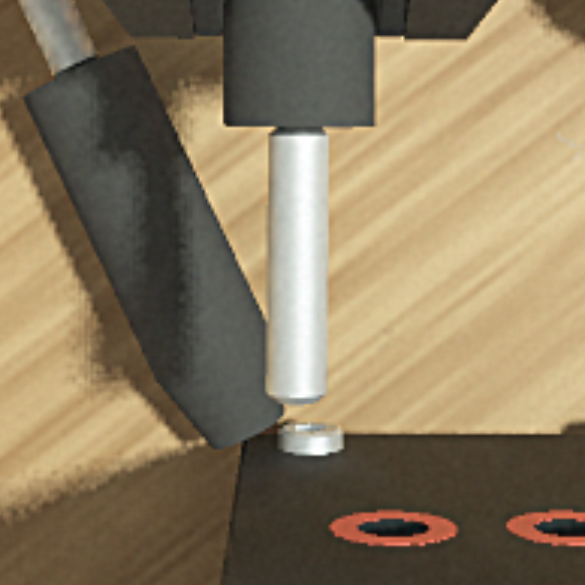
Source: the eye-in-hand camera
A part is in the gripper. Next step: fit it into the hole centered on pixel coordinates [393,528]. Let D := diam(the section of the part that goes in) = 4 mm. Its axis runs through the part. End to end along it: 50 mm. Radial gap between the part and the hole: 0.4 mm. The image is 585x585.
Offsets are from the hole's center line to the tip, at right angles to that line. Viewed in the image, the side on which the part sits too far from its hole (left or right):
Left
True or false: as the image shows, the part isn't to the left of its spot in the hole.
False
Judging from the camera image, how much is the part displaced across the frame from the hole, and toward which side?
6 mm toward the left
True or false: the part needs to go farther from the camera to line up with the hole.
False
